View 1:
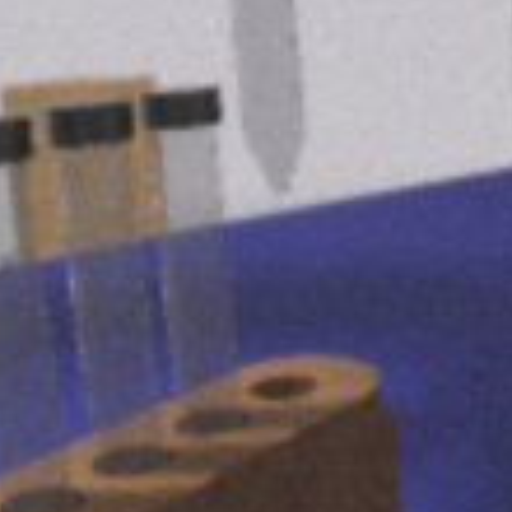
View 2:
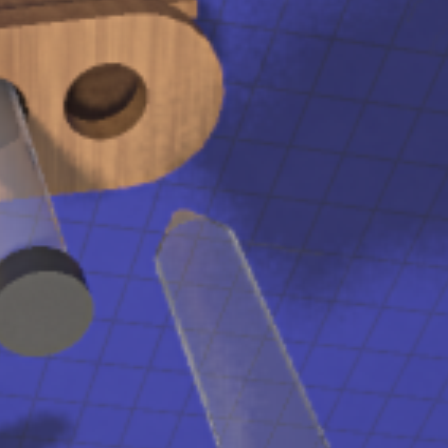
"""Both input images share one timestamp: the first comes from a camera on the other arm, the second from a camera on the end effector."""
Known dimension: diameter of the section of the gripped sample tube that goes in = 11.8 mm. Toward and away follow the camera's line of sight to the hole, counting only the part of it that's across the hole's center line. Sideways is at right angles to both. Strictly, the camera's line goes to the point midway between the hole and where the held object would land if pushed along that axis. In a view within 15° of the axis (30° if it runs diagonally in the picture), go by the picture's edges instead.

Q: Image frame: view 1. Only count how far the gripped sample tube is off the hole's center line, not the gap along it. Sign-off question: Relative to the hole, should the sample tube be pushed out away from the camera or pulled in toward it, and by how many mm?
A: In toward the camera, 2.7 mm

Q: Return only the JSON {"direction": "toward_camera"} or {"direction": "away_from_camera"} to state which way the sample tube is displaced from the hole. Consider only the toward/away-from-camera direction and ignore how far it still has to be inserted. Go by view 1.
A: {"direction": "away_from_camera"}

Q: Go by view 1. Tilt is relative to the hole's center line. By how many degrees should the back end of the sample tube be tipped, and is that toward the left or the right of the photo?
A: 2°, toward the right.

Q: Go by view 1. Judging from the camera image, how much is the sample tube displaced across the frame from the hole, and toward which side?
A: 3.0 mm toward the right
